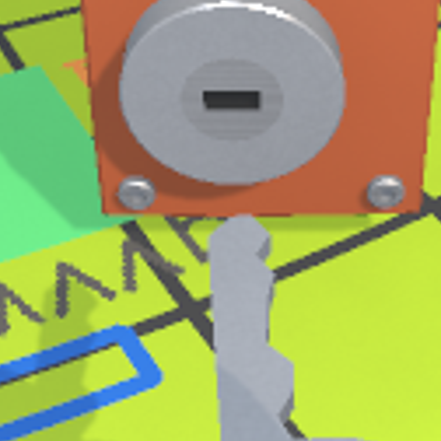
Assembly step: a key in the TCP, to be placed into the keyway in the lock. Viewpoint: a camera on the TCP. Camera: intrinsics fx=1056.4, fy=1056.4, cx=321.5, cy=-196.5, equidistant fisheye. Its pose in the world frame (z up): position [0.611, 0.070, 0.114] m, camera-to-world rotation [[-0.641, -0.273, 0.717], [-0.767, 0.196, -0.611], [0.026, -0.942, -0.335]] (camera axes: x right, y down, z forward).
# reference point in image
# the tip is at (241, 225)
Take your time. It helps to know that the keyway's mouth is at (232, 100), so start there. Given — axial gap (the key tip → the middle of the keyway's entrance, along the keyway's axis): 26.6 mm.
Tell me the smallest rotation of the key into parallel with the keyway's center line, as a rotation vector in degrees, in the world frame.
[0, 0, -4]
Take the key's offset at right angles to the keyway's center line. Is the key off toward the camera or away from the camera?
toward the camera
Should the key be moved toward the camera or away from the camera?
away from the camera
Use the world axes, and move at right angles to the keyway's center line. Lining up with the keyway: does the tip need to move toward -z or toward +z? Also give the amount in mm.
3 mm -z
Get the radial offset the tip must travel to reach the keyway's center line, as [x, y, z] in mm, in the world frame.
[0.7, 1.0, -3.2]
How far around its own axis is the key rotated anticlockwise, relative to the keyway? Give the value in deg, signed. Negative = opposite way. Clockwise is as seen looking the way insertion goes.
+1.5
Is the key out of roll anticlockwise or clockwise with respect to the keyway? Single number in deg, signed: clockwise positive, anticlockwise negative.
-1.5
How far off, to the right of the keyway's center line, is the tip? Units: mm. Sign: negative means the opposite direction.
+1
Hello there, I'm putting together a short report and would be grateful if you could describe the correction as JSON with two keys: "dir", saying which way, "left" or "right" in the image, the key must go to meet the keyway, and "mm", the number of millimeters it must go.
{"dir": "left", "mm": 1}
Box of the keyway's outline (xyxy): [203, 91, 260, 109]
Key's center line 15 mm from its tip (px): (251, 332)
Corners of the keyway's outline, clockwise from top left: (203, 91), (260, 91), (260, 109), (204, 109)
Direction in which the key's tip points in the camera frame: [-0.12, -0.33, 0.93]
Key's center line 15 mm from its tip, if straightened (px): (241, 332)
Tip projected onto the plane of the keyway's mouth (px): (241, 79)
